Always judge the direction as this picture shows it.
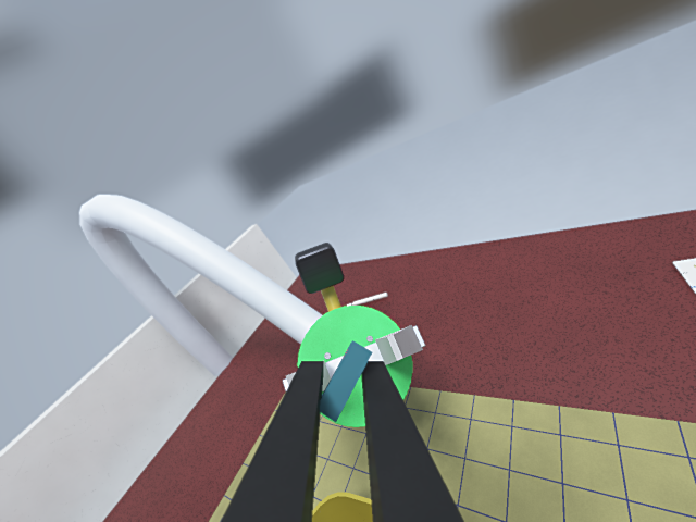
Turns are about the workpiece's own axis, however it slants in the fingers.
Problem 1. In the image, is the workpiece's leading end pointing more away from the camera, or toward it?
Away
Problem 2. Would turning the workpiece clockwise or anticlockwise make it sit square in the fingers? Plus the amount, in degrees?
Anticlockwise, 30 degrees
